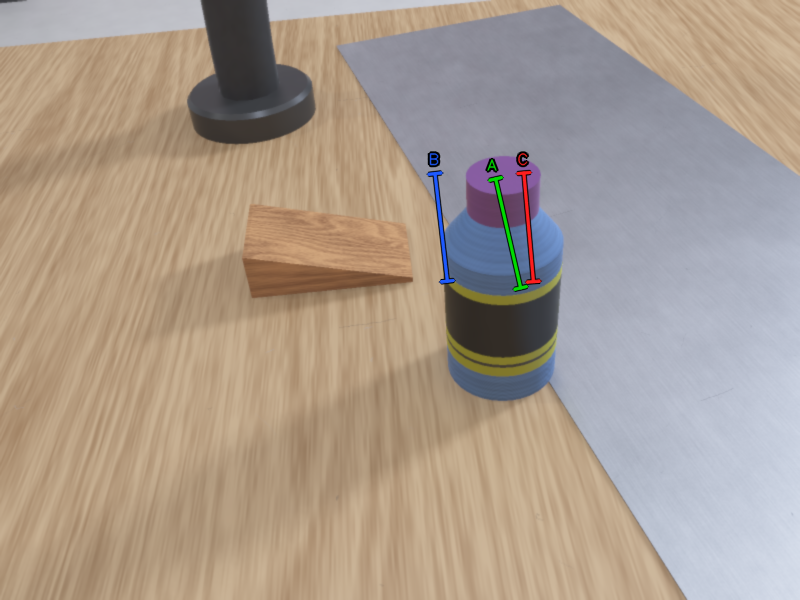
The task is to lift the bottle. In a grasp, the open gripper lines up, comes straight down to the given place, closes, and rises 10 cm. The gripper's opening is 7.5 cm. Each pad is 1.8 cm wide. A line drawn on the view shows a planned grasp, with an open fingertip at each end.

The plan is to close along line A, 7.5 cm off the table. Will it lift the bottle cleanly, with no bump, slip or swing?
Yes.
